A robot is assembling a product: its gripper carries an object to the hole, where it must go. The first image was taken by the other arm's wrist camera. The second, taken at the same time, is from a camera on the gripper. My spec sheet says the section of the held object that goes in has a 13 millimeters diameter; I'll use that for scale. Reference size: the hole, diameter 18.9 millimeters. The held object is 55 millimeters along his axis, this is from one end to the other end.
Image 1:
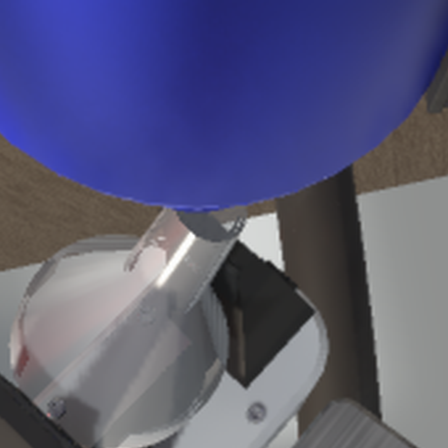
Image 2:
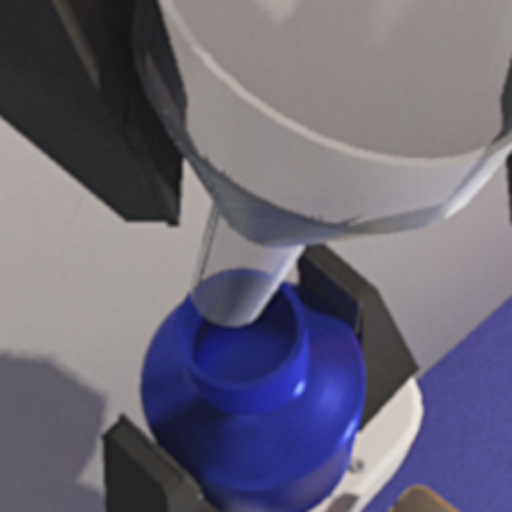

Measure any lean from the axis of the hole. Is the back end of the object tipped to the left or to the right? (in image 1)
left
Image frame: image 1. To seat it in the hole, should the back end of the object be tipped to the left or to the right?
right
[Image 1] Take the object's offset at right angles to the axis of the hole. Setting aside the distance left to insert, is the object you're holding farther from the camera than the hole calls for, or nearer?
Nearer
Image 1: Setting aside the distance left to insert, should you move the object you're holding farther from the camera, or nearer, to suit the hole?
Farther
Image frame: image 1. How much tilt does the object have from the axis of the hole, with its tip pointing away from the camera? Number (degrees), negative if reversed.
+8
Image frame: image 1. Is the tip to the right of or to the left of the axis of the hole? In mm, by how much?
1.9 mm right
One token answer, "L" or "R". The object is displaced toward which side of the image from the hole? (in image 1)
R
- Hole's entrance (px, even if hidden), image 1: (197, 125)
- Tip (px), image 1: (211, 208)
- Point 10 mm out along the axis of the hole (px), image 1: (197, 161)
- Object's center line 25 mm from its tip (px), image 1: (160, 282)
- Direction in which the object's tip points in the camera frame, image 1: [0.38, -0.45, -0.81]
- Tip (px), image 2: (227, 293)
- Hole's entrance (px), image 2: (240, 327)
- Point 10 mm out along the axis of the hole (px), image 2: (235, 305)
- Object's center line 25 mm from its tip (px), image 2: (274, 191)
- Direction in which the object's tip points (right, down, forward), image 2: [-0.38, 0.43, 0.82]
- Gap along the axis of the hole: 21.4 mm
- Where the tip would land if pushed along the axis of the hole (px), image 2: (240, 342)
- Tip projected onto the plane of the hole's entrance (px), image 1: (213, 139)
